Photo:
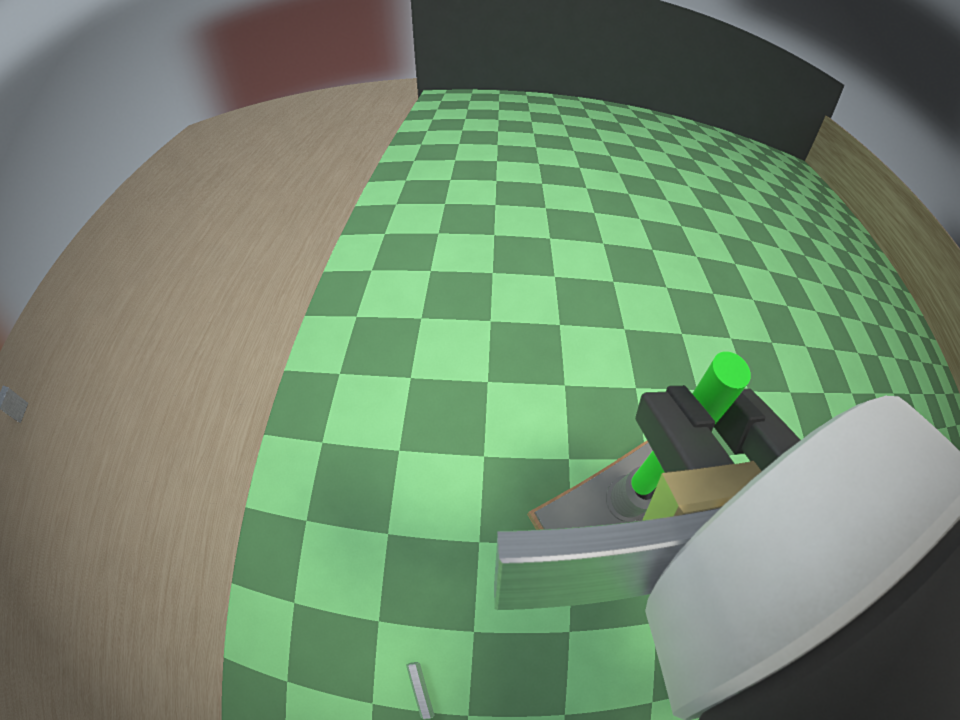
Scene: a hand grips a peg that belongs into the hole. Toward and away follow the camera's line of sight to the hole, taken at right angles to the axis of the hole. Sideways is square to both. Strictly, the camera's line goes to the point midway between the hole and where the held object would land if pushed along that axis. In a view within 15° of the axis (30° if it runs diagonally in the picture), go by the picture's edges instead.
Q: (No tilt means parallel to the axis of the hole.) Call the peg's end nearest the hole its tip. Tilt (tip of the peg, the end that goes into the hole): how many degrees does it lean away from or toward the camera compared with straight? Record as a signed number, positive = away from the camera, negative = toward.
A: 5°
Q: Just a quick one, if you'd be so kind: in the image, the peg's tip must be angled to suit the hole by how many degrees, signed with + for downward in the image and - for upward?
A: -6°
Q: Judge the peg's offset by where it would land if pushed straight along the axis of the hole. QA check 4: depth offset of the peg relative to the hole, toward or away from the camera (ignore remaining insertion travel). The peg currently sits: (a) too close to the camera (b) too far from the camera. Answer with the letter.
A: a
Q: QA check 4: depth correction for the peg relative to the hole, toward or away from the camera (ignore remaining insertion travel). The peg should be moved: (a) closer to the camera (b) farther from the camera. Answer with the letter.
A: b
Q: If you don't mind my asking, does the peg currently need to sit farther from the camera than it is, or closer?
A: farther
